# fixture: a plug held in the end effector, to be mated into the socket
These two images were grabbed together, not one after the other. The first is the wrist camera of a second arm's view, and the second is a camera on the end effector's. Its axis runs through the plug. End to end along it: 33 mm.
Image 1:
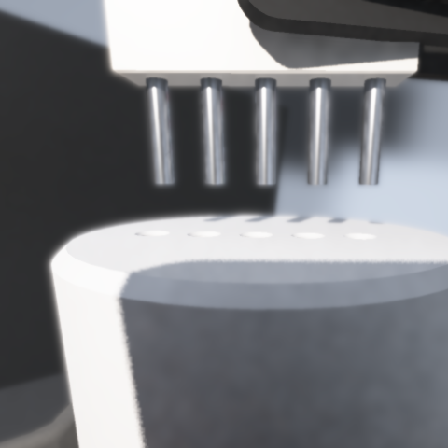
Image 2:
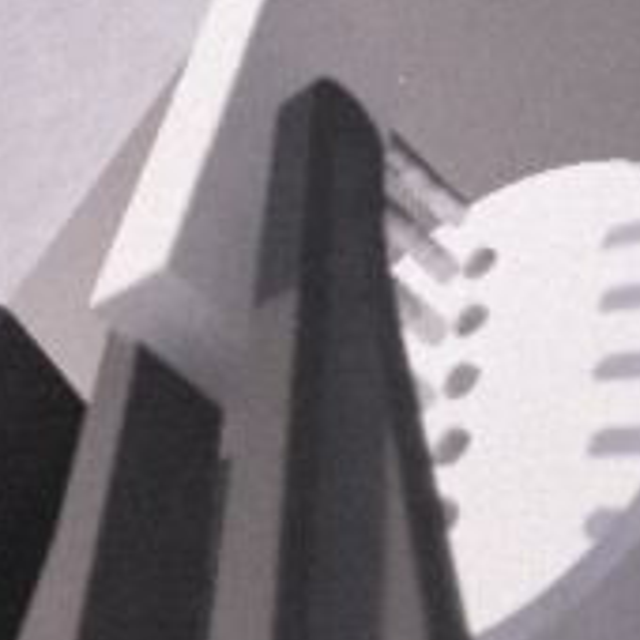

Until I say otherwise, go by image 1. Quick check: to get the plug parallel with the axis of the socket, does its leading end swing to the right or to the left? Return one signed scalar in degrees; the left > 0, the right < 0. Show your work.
Leading end at (266, 184)
20 mm back along its center line: (265, 39)
If it were straight, that would be at (266, 40)
The difference has a component of 0.9 px to the left
At about 7.02 px/mm, that's 0.9 / 7.02 = 0.1 mm
Its tail end leans asin(0.1 / 20) = 0° that way
Answer: 0
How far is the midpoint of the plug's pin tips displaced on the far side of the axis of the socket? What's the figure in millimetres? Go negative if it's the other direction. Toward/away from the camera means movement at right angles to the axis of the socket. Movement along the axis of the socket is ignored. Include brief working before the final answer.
Image 1: leading end at (266, 184), socket at (256, 234)
Image 2: leading end at (437, 334), socket at (462, 378)
Let g be the gap along the axis, d the offset away from image 1's camera, and s the offset to the right in image 1
s ≈ 1.6 mm
In image 1 it looks 7.9 mm out along the axis: 0.99 g + 0.15 d = 7.9
In image 2 it looks -1.6 mm across the axis (down is positive): -0.79 d + 0.61 s = -1.6
Solving: g = 7.5 mm, d = 3.3 mm
Answer: 3.3
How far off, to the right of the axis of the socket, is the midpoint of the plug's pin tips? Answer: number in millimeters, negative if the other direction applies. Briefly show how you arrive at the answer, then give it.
Leading end at (266, 184), socket at (256, 234)
Gap along the axis ≈ 7.4 mm
Pushed straight in, it lands at (266, 231)
Its miss has a component of 10.0 px to the right
Scale that way ≈ 6.34 px/mm
Offset = 10.0 / 6.34 = 1.6 mm
Answer: 1.6
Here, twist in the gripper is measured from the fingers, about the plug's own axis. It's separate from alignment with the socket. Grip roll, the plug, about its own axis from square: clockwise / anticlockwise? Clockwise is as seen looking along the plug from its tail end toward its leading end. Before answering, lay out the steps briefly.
Across its leading end, its midline runs from (155, 183) to (377, 185)
Square in the fingers, that would run from (149, 184) to (370, 184)
So it's rolled about 12° clockwise
Answer: Clockwise
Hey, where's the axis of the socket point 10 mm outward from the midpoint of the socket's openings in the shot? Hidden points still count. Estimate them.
(255, 167)
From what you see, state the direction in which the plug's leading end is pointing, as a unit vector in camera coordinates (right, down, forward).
[-0.01, 0.96, 0.27]
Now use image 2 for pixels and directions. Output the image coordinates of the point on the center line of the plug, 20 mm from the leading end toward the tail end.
(295, 204)
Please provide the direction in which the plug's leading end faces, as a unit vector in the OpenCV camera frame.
[0.65, 0.64, 0.41]
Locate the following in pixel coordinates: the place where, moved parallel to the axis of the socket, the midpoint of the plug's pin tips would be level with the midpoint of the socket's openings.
(486, 378)
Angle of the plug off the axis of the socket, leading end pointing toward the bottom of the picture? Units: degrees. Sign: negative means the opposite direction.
0
